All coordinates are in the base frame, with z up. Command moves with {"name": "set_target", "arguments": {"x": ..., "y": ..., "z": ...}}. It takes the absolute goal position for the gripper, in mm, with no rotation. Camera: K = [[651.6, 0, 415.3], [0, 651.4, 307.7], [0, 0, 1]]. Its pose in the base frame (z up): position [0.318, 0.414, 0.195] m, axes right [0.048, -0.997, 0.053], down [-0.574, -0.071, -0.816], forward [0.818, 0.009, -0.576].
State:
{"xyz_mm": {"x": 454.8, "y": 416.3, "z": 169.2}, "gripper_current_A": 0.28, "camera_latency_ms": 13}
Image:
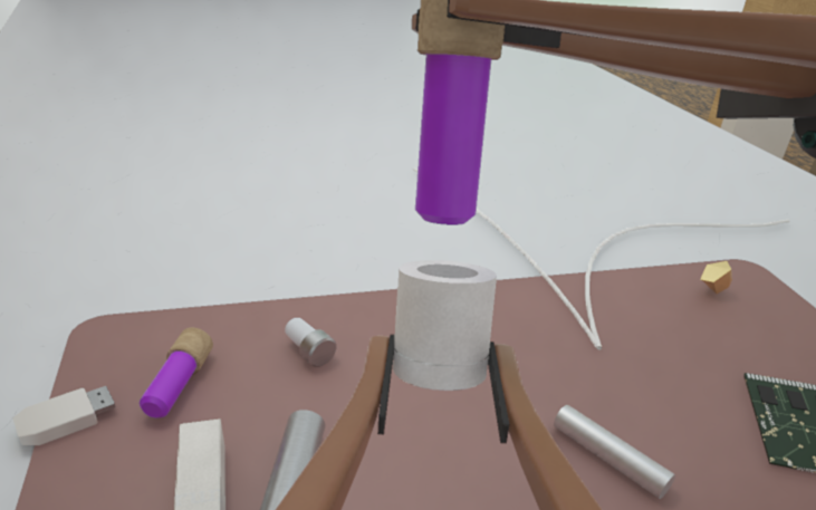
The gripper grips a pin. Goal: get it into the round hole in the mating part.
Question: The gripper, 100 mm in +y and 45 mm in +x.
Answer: {"name": "set_target", "arguments": {"x": 499.8, "y": 516.3, "z": 169.2}}

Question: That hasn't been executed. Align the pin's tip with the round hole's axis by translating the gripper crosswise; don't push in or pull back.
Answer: {"name": "set_target", "arguments": {"x": 453.4, "y": 414.8, "z": 169.7}}

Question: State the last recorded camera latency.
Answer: 13 ms
